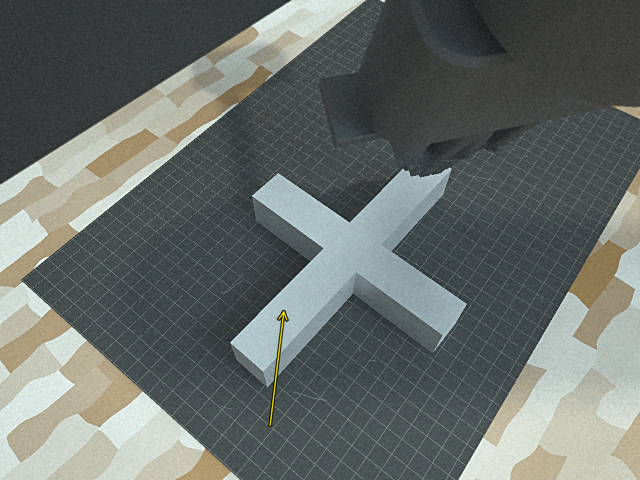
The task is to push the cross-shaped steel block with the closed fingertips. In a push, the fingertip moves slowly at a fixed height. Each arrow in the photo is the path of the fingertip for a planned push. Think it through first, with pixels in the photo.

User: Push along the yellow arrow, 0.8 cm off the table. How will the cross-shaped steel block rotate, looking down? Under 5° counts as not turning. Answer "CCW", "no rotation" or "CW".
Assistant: Center of mass: (351, 258)
Path: (270, 425) to (283, 311)
Looking along the push, its line passes 3.2 cm left of the center of mass.
Pushing on the left turns it clockwise.
Answer: CW
